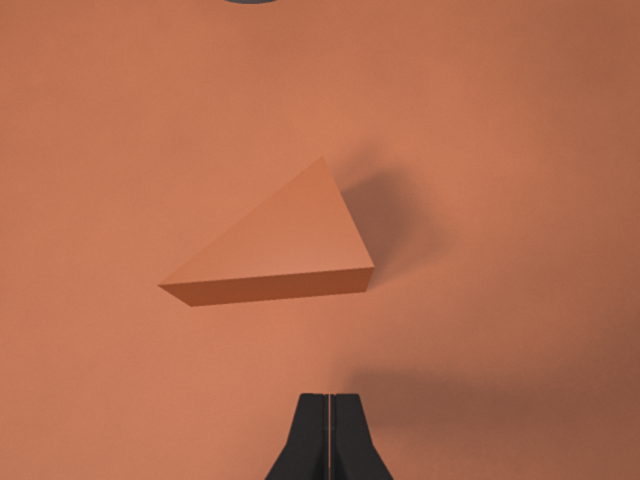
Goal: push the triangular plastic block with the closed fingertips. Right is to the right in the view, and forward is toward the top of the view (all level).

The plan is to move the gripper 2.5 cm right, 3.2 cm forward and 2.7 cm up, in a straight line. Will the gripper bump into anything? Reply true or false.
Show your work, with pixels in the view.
Path of the gripper's tip: (329, 420) to (415, 306)
Height above the table: 1.5 cm to 4.2 cm
Nothing is in the way.
Answer: false

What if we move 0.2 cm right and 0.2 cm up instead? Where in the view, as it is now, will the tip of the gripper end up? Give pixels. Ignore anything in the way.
(335, 420)

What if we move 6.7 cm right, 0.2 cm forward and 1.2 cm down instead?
(525, 411)
